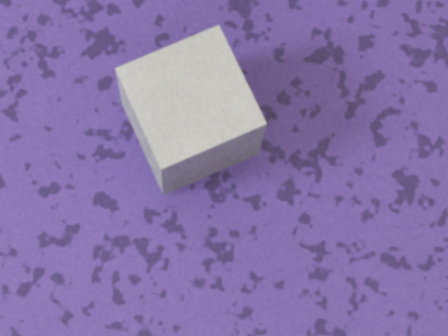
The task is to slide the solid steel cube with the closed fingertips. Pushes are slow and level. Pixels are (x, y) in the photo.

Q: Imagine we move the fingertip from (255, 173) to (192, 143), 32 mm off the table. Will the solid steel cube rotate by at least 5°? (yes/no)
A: yes
